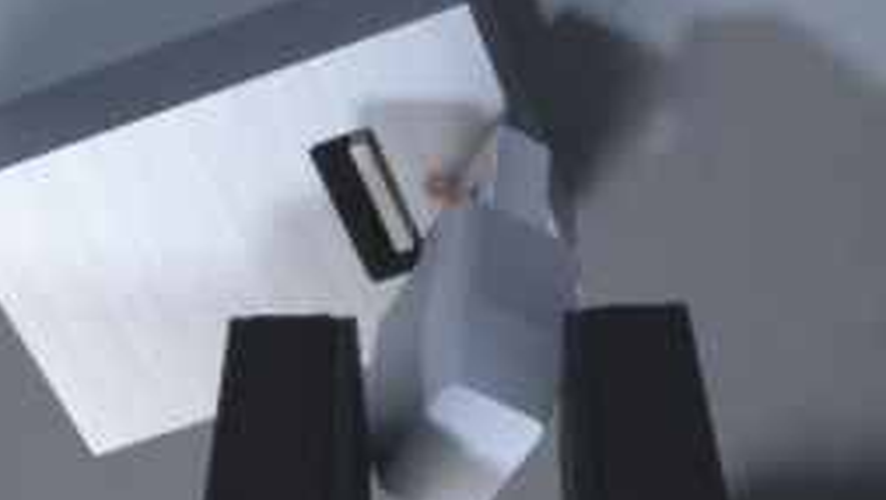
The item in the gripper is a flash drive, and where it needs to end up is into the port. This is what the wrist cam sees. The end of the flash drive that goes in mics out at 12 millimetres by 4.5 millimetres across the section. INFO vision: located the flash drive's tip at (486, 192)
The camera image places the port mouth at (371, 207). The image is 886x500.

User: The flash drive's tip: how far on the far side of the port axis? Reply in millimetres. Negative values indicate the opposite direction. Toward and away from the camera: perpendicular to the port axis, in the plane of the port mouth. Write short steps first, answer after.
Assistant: Tip at (486, 192), port at (371, 207)
Gap along the axis ≈ 2.6 mm
Pushed straight in, it lands at (485, 176)
Its miss has a component of 32.8 px towards the camera
Scale that way ≈ 11.72 px/mm
Offset = 32.8 / 11.72 = 2.8 mm
Answer: -2.8
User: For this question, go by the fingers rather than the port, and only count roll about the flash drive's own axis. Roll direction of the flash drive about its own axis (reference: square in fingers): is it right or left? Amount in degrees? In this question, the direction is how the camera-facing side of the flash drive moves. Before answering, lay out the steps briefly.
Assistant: Across its tip, its midline runs from (460, 179) to (512, 205)
Square in the fingers, that would run from (456, 191) to (516, 193)
So it's rolled about 30° right
Answer: 30° right
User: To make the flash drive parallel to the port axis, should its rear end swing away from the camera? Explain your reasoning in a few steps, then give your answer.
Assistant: Tip at (486, 192)
20 mm back along its center line: (469, 359)
If it were straight, that would be at (492, 332)
The difference has a component of 29.1 px away from the camera
At about 12.56 px/mm, that's 29.1 / 12.56 = 2.3 mm
Its rear end leans asin(2.3 / 20) = 7° that way, so its tip points towards the camera
Answer: No
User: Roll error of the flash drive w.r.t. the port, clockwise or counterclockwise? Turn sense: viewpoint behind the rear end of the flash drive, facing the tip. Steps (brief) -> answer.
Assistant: Across its tip, its midline runs from (460, 179) to (512, 205)
Matched to the port, that would run from (458, 200) to (514, 184)
So it's rolled about 50° clockwise
Answer: Clockwise
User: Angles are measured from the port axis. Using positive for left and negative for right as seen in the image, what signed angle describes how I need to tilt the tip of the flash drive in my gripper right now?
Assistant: 4°
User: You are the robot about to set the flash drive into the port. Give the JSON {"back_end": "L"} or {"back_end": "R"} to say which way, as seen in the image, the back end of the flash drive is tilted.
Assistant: {"back_end": "L"}
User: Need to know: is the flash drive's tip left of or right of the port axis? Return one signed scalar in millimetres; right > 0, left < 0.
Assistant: 8.7
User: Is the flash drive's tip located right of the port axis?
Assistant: Yes
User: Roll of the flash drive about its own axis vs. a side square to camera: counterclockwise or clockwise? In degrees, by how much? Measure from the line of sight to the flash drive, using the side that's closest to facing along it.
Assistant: 24° clockwise
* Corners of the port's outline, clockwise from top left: (305, 147), (370, 124), (433, 264), (371, 285)
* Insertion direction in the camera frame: [-0.06, -0.61, 0.79]
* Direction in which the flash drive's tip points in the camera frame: [0.02, -0.70, 0.71]
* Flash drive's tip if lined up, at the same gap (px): (370, 223)
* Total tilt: 8°
